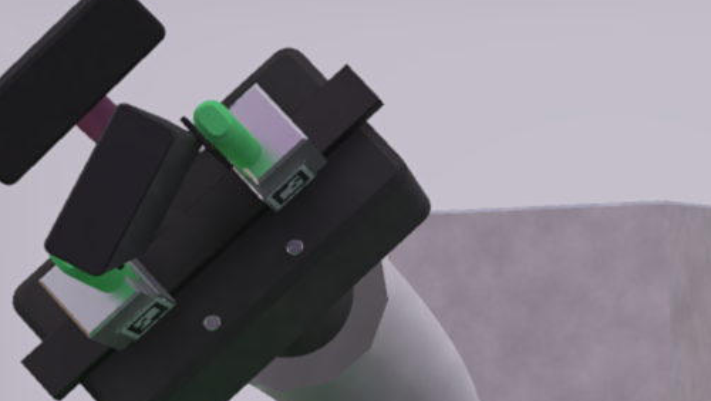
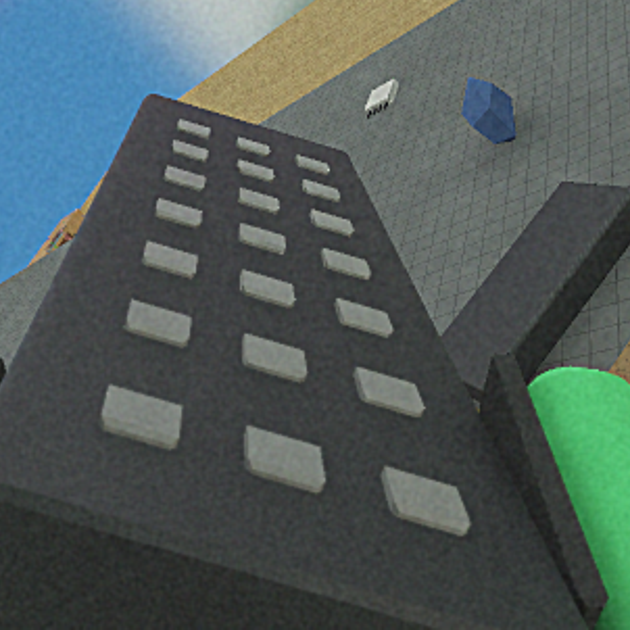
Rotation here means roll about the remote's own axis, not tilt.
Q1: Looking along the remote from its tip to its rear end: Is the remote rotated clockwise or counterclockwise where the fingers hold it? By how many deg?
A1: counterclockwise, 19 degrees

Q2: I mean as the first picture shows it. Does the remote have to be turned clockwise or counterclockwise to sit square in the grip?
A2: clockwise

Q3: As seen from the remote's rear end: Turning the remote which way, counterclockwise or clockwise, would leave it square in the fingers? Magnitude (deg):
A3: counterclockwise, 19 degrees

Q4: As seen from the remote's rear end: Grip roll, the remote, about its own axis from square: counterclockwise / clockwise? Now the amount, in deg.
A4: clockwise, 19 degrees
